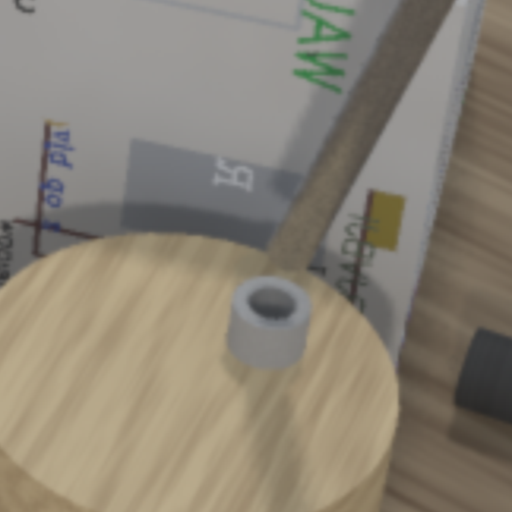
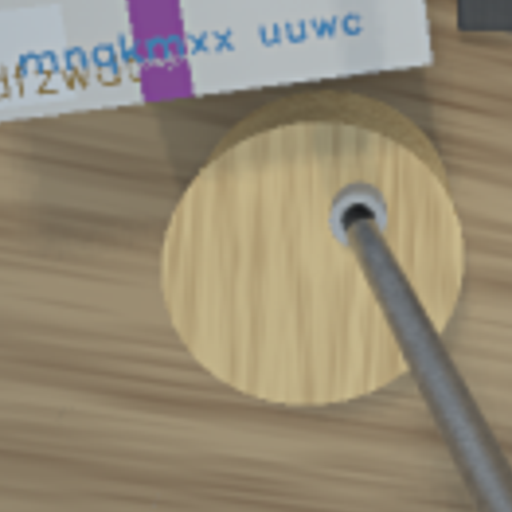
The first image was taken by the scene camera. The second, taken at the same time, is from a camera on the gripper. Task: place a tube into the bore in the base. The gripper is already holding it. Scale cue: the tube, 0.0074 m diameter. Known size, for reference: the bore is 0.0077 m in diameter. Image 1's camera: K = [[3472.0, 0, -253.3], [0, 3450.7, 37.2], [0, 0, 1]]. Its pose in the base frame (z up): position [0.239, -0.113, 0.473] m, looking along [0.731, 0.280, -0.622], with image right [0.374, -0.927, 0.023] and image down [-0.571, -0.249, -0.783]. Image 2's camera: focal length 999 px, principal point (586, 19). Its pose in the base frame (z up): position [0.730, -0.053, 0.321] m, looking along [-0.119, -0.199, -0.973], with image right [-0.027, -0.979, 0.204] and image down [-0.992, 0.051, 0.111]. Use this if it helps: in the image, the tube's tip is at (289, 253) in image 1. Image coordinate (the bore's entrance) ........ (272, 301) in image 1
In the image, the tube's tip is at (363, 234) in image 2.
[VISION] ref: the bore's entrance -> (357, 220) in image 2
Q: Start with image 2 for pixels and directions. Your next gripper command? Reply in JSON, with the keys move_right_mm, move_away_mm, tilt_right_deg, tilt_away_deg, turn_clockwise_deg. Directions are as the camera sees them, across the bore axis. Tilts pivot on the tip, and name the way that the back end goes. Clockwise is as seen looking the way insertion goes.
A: {"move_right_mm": -1.3, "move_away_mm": 0.4, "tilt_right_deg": -14, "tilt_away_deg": -9, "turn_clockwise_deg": 0}
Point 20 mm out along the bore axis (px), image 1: (287, 209)
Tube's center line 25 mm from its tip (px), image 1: (336, 165)
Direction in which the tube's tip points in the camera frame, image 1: [-0.17, 0.59, 0.79]
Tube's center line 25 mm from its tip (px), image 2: (392, 291)
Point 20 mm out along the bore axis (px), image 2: (356, 249)
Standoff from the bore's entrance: 10.9 mm
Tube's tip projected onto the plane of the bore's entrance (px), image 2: (364, 218)
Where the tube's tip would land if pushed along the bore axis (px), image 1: (281, 302)
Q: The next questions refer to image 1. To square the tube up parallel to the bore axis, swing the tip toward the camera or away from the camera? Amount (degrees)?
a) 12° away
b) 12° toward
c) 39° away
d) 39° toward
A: b
